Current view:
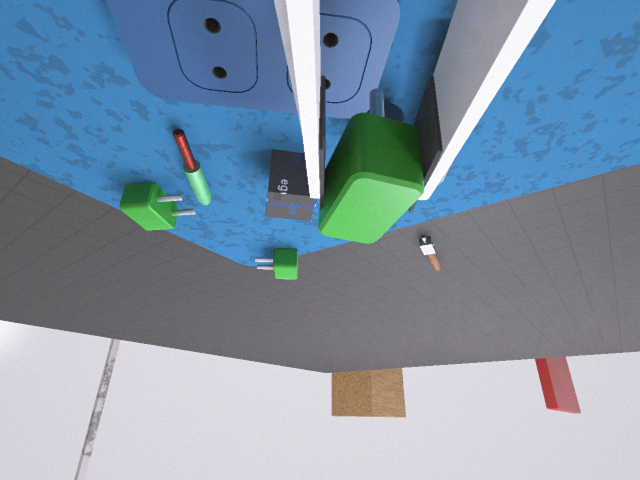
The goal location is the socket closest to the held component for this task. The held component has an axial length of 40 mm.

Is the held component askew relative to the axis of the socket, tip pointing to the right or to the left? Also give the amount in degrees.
2° right

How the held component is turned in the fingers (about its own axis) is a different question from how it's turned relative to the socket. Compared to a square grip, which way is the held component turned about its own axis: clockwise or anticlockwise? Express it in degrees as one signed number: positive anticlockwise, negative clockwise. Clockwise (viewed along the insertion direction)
-17

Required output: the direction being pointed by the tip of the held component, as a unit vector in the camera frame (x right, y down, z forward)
[0.05, -0.89, 0.46]

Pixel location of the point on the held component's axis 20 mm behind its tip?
[365, 160]

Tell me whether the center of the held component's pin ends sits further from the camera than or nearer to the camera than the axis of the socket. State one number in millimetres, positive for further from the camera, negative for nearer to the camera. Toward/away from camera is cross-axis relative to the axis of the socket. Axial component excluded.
-0.5

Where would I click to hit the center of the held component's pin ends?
[364, 114]

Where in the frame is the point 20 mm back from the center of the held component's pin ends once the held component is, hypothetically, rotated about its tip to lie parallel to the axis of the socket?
[367, 161]

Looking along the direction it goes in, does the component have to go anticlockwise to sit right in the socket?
Yes

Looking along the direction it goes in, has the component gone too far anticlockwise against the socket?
No

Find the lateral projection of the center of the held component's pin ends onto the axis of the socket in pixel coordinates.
[326, 117]

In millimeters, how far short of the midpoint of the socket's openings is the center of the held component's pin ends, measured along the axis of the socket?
27.3 mm

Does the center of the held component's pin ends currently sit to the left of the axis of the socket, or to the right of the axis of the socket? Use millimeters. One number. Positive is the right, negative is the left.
+13.1

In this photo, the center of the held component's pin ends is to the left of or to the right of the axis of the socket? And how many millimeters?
13.1 mm right

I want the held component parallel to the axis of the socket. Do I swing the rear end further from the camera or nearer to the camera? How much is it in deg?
1° further

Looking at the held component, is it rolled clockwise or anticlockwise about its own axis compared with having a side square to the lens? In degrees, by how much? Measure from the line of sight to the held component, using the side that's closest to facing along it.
23° clockwise
